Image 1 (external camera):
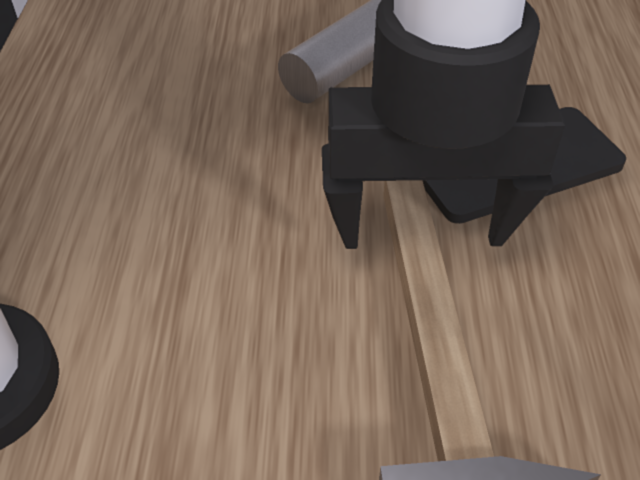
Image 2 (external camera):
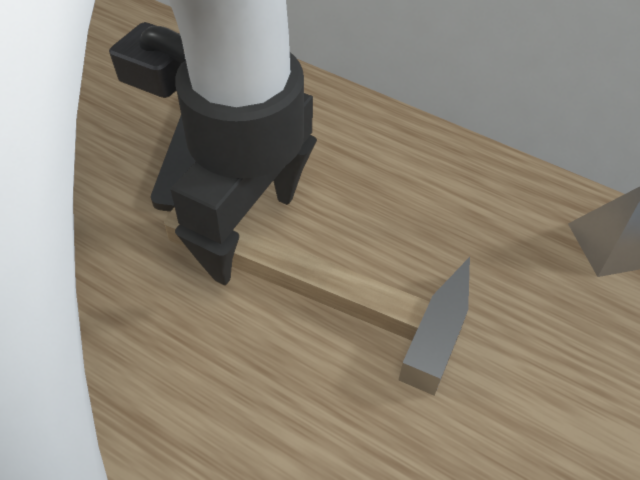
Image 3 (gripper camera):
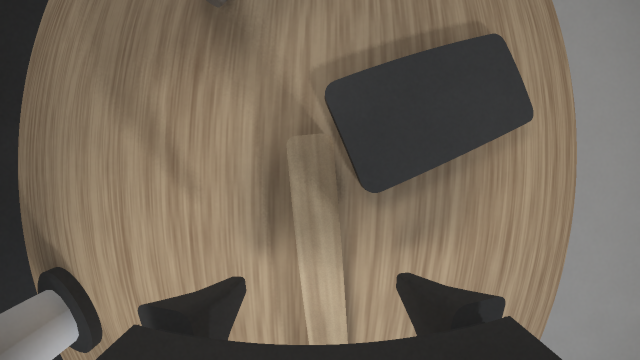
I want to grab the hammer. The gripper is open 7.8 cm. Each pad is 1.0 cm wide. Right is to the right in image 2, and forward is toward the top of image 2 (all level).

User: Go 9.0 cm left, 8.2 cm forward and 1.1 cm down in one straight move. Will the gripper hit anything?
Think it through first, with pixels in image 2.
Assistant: Path of the gripper's tip: [255, 238] to [151, 165]
Height above the table: 3.2 cm to 2.1 cm
Nothing is in the way.
Answer: No
